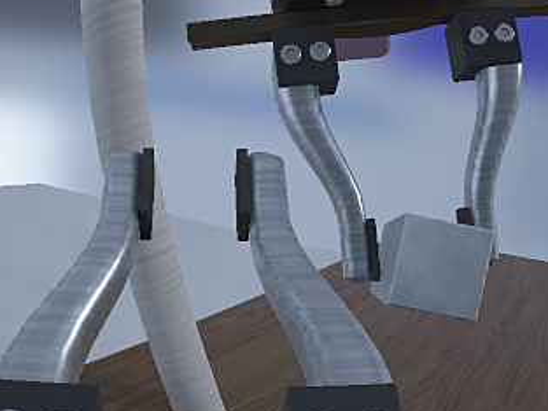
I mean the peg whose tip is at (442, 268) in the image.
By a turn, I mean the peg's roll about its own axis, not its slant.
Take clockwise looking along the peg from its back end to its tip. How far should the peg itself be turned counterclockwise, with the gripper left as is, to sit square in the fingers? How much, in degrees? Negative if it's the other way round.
-18.0
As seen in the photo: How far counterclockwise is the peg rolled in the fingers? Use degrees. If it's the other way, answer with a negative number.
-18.0
